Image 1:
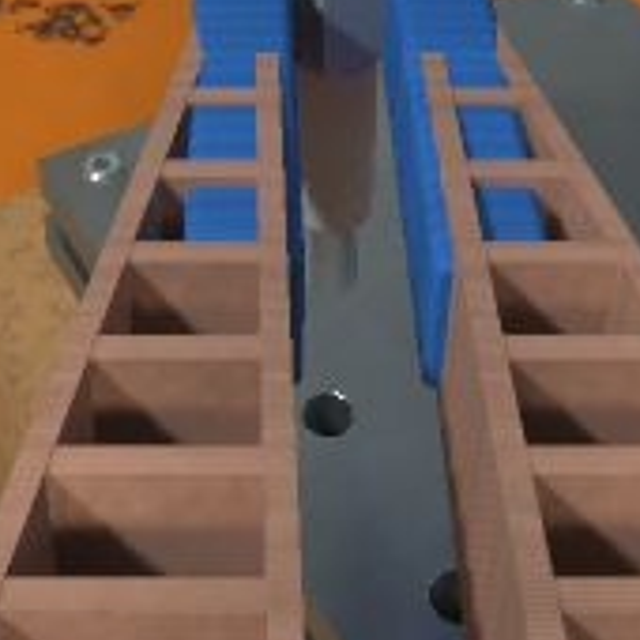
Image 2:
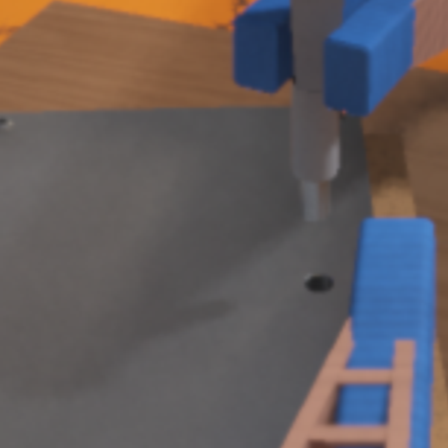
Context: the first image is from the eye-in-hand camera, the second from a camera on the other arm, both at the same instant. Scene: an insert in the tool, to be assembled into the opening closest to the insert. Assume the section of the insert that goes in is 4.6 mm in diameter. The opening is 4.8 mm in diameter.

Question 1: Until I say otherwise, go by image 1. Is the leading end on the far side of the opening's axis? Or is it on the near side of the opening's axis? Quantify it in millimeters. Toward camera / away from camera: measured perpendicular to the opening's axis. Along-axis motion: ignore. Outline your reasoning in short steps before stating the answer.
Image 1: leading end at x=330, y=277, opening at x=328, y=414
Image 2: leading end at x=314, y=212, opening at x=318, y=282
Let g be the gap along the axis, d the offset away from image 1's camera, and s the offset to the right in image 1
s ≈ -0.2 mm
In image 1 it looks 11.3 mm out along the axis: 0.63 g + 0.78 d = 11.3
In image 2 it looks 11.1 mm out along the axis: 0.77 g - 0.55 d + 0.32 s = 11.1
Solving: g = 15.8 mm, d = 1.8 mm
=> Far side, 1.8 mm
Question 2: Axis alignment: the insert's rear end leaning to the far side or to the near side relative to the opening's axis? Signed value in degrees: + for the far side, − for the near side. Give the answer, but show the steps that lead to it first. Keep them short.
If it were straight, the insert would be seen about 44° from end-on
It's seen about 45° from end-on
Its rear end leans 45 - 44 = 1° to the far side, so its leading end points to the near side
=> +1
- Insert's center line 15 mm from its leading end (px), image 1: x=333, y=143
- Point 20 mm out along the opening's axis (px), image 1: x=333, y=256
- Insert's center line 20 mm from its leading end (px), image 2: x=315, y=106
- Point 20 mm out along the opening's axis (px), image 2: x=319, y=184
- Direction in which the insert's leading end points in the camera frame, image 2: [-0.07, 0.79, 0.61]
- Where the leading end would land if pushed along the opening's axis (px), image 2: x=314, y=289
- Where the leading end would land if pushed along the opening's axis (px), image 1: x=326, y=398
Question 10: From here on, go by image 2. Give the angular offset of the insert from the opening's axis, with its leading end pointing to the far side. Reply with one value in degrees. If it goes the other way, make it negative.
+1
